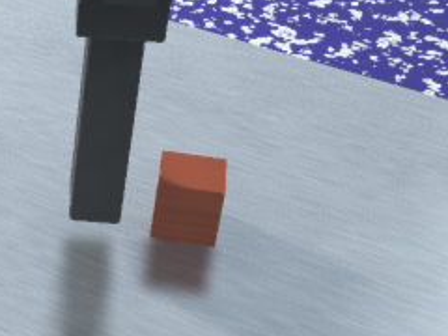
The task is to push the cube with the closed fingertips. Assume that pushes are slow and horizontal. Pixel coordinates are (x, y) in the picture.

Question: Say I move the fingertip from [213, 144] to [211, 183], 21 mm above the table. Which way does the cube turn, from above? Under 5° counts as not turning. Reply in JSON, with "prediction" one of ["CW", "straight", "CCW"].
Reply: {"prediction": "CW"}
